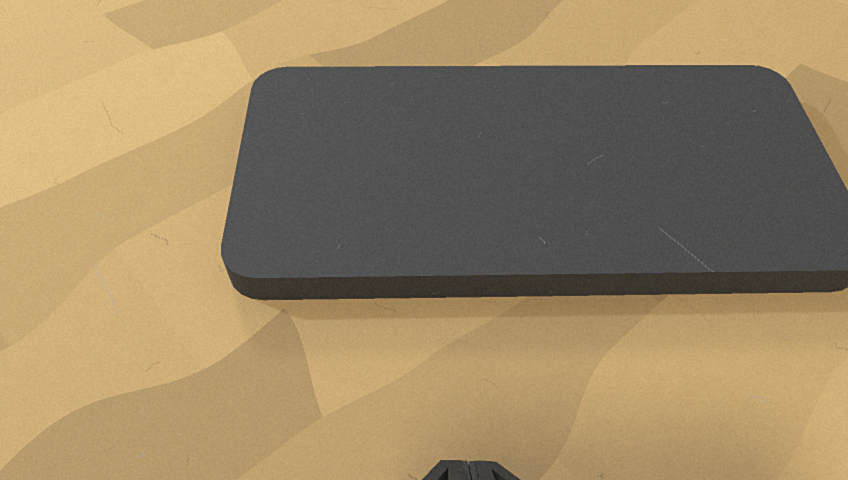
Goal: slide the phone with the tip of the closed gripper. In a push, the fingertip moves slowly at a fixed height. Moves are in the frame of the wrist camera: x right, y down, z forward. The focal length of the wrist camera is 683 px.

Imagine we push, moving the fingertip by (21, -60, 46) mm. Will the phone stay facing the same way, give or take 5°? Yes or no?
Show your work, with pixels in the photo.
The push goes from (467, 477) to (534, 189).
In the photo, it goes mostly up.
The center of mass is at (534, 168).
The push's line passes through the center of mass.
Pushing up, through the center of mass, slides it with almost no turn.
Answer: Yes
